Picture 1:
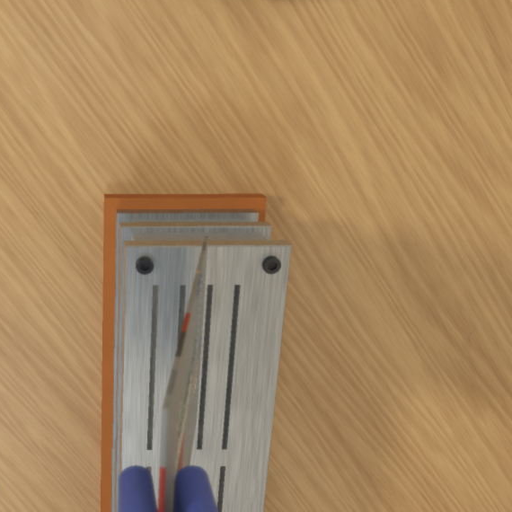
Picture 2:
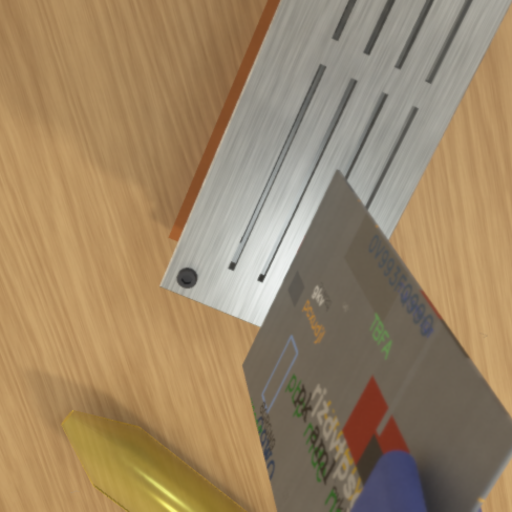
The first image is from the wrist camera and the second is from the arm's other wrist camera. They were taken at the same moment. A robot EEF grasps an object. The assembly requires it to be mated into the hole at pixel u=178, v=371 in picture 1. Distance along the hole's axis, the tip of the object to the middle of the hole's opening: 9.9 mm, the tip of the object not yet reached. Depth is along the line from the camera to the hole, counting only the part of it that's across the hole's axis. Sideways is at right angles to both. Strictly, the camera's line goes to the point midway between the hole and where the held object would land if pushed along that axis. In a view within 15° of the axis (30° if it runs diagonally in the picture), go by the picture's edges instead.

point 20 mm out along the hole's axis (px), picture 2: (337, 226)

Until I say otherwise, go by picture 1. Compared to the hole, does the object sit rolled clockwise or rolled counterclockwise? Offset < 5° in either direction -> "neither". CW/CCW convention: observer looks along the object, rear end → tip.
neither
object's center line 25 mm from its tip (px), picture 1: (192, 374)
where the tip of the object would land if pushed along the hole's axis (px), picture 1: (194, 315)
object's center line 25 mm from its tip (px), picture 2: (313, 332)
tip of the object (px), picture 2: (288, 271)

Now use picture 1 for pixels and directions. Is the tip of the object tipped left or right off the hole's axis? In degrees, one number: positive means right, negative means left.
14

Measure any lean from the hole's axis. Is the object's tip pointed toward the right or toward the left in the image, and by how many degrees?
Toward the right, 14°
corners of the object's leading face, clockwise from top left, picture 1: (204, 240), (208, 241), (197, 413), (194, 412)
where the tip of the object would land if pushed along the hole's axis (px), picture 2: (290, 255)

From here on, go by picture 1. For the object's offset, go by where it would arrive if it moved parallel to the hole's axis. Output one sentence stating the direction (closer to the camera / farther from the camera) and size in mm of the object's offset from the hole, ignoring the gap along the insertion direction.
The object is 15.4 mm closer to the camera.

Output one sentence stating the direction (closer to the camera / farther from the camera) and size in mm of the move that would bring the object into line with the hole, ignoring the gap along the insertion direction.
Move it 15.4 mm farther from the camera.
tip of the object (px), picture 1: (200, 330)
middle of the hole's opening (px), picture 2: (334, 197)
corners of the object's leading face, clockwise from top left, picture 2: (333, 174), (337, 175), (247, 361), (244, 360)

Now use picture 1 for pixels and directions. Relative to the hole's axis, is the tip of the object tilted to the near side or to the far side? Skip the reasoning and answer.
far side

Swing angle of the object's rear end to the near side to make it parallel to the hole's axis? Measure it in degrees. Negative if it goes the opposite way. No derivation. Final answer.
-6

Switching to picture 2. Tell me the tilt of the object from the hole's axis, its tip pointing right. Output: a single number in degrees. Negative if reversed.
-13

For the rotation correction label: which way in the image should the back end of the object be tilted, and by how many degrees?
Left, 13°
